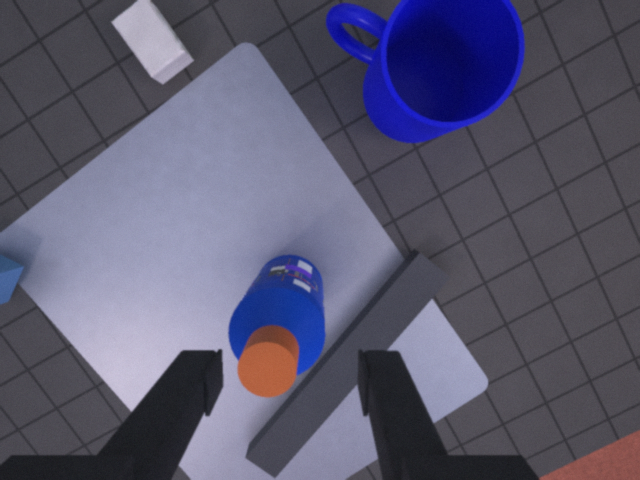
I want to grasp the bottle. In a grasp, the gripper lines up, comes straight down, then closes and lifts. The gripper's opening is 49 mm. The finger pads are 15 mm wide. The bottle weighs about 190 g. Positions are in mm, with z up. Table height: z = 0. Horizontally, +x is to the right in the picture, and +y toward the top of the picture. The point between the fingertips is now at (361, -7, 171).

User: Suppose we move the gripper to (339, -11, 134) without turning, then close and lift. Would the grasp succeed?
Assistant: No.

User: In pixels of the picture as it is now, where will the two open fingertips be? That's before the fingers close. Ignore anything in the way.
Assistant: (197, 336) and (302, 336)

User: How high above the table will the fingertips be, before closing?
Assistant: 134 mm
